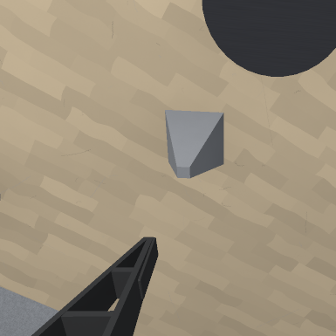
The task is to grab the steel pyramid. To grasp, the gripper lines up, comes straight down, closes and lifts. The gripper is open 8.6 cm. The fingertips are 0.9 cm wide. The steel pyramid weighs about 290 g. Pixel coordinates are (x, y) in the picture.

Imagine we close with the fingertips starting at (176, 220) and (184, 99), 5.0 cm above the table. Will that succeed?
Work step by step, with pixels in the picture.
Way in: clear.
The fingers overlap it by 0.3 cm from their tips.
Width at the pads: 1.0 cm
Once gripped, the pads press on it about 20° from head-on.
Weight: about 290 g
Center of mass: (192, 147), 0.2 cm horizontally from the middle of where it's gripped
The pads can hold that.
Answer: Yes
